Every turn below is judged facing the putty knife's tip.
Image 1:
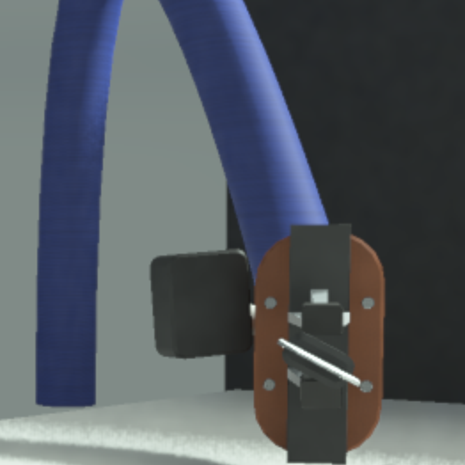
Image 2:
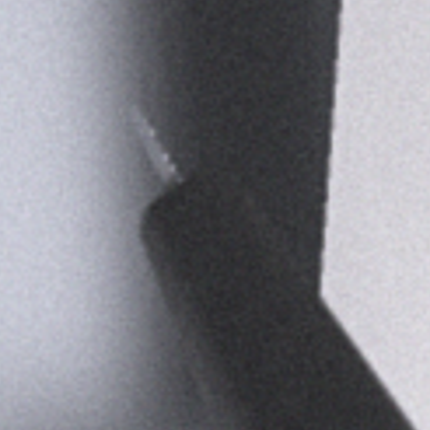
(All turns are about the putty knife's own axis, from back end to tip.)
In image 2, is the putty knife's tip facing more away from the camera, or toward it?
Away

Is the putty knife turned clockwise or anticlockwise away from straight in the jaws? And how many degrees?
27.9° clockwise
